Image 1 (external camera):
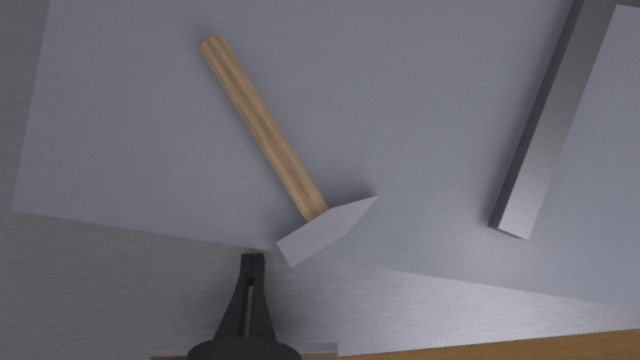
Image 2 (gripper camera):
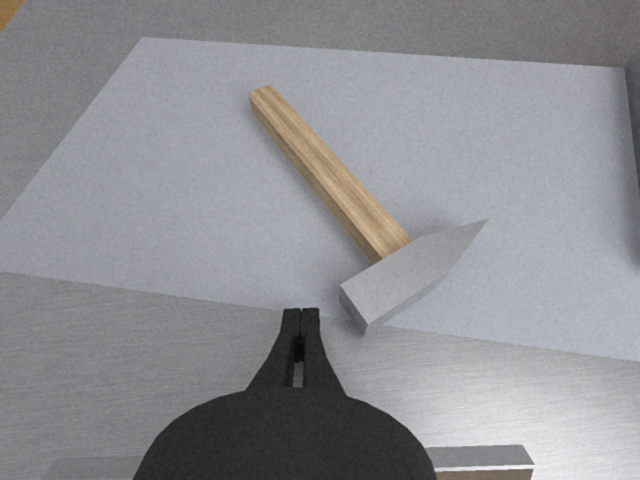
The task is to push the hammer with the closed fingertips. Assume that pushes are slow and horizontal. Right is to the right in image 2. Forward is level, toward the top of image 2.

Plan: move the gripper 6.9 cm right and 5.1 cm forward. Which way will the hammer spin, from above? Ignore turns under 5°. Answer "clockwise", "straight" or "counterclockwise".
clockwise
